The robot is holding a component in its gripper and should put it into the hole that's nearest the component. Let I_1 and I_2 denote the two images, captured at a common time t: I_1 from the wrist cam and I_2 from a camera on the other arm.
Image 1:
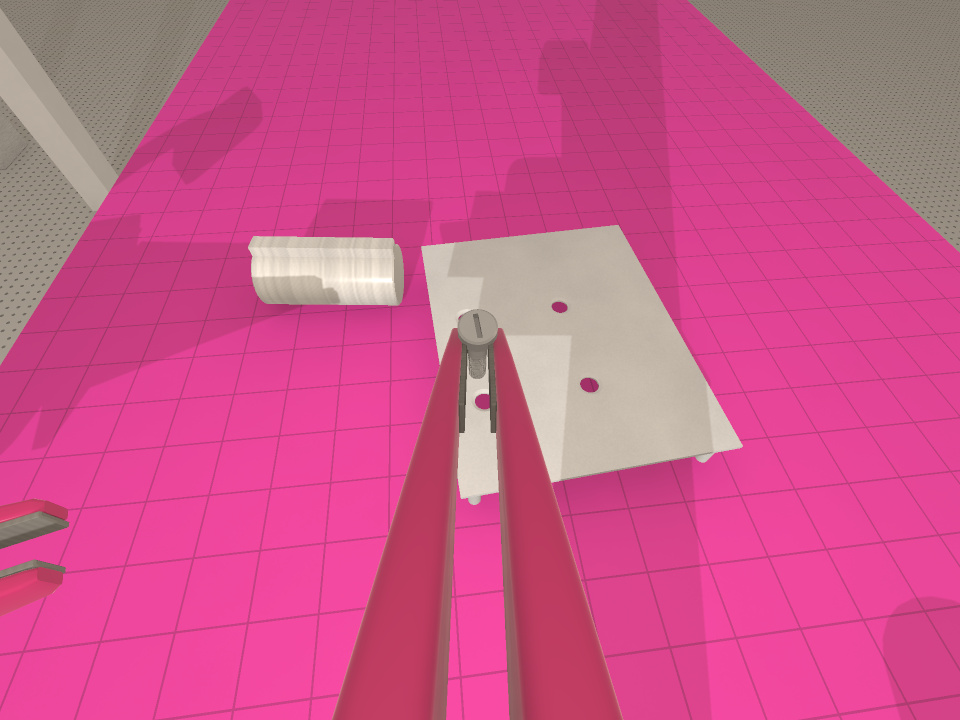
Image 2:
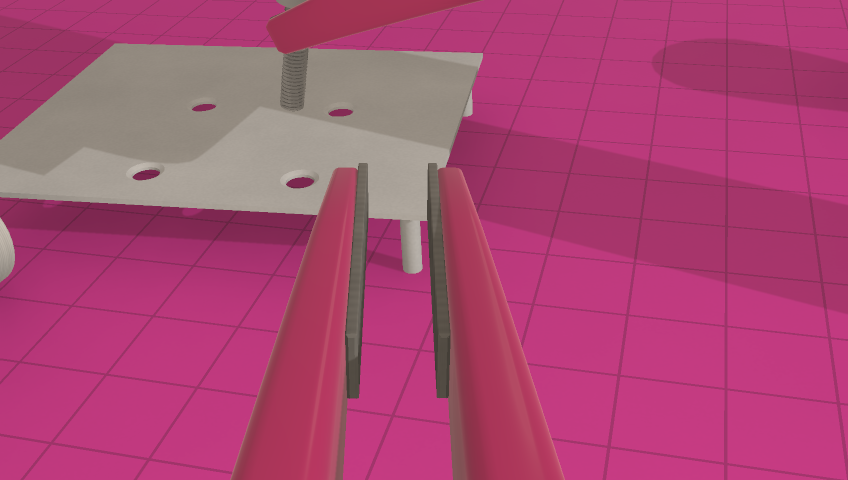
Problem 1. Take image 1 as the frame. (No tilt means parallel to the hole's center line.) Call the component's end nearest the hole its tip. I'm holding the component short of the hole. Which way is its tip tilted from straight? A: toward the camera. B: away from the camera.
B
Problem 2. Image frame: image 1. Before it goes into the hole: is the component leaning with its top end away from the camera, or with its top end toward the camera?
toward
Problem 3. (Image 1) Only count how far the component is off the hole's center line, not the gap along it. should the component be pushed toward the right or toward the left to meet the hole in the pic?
toward the right
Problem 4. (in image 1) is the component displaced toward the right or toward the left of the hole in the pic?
toward the left
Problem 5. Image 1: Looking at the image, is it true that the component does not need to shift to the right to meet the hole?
No
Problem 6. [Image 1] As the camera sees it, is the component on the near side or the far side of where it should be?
the near side
